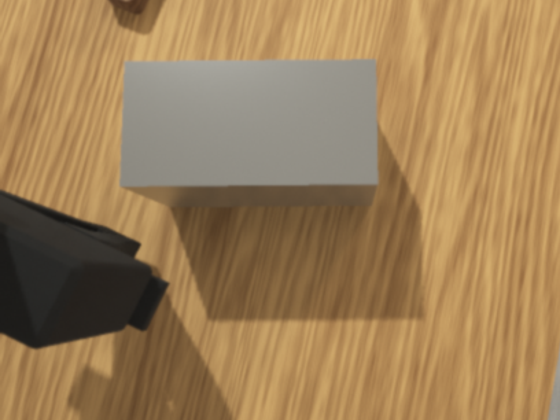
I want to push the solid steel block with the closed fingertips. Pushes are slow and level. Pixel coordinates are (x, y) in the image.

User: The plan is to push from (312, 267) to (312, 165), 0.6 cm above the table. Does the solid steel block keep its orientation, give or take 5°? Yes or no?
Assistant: No
